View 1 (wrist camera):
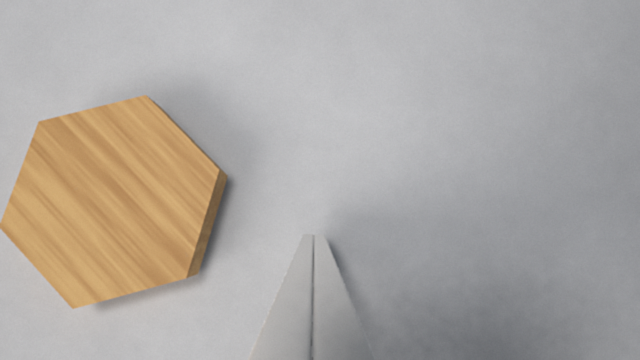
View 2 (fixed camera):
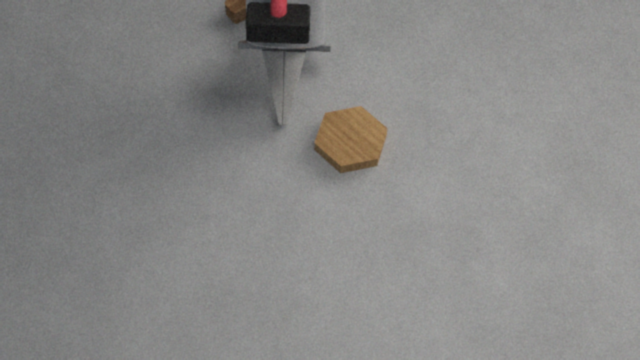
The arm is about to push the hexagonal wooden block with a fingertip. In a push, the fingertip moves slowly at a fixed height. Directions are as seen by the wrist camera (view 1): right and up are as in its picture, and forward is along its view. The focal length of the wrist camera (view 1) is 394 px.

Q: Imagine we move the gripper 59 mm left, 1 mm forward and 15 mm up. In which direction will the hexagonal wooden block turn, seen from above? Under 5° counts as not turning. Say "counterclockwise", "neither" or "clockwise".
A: neither

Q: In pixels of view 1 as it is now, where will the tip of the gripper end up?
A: (147, 207)

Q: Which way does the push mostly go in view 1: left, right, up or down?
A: left

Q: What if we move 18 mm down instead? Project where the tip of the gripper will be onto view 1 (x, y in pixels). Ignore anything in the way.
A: (313, 300)
